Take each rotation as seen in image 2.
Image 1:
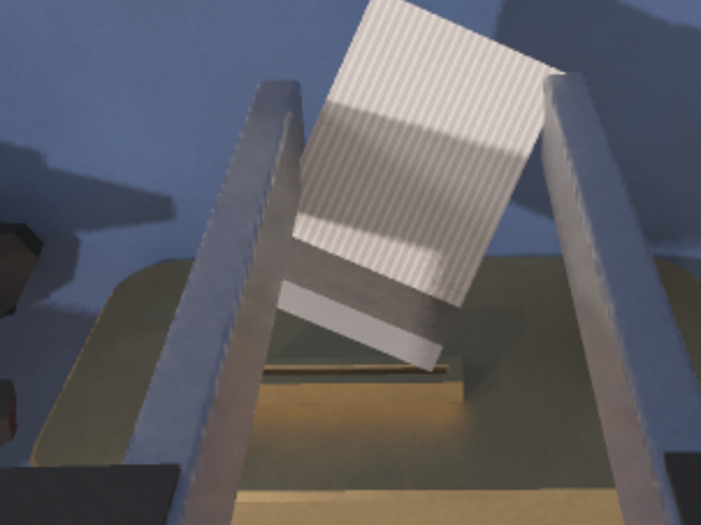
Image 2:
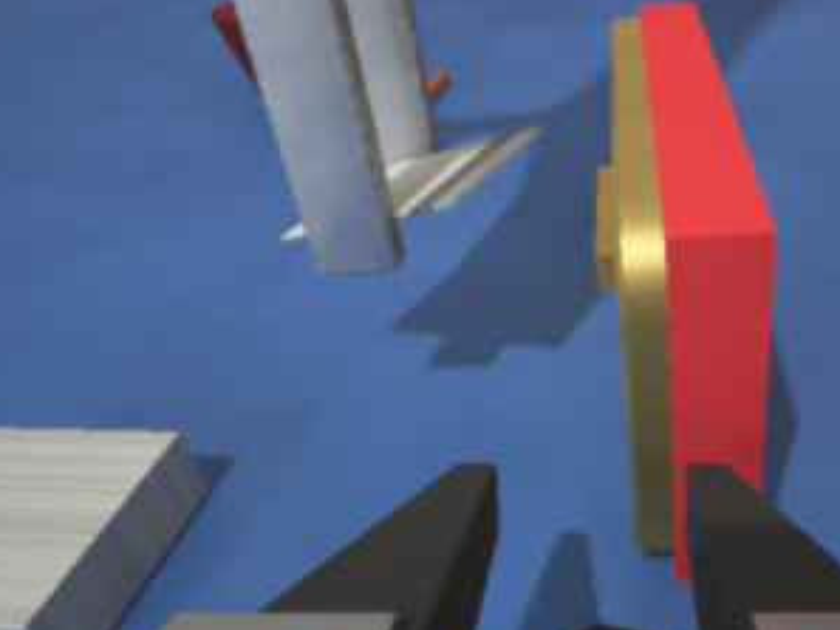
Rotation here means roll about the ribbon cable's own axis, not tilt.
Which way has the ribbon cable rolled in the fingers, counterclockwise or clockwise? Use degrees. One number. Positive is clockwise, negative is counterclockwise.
+4.8
